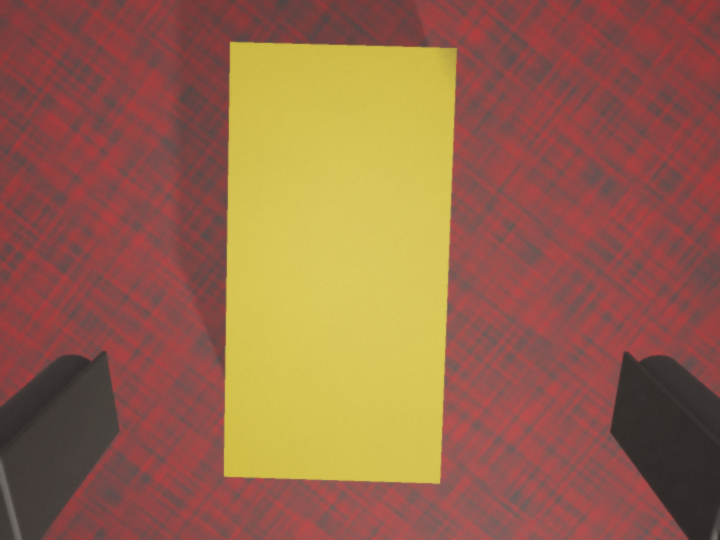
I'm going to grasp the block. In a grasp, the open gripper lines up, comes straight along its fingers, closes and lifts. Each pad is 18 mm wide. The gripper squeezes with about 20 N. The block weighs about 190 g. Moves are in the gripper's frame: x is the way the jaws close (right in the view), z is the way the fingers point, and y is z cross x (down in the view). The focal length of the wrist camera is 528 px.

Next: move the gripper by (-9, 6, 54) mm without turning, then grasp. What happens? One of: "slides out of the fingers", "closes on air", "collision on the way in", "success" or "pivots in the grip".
success

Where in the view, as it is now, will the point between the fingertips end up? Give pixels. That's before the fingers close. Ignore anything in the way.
(332, 313)

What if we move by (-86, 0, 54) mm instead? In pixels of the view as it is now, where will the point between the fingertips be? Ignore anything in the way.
(69, 291)

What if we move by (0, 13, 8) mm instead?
(364, 427)

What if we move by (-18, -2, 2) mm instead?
(268, 377)
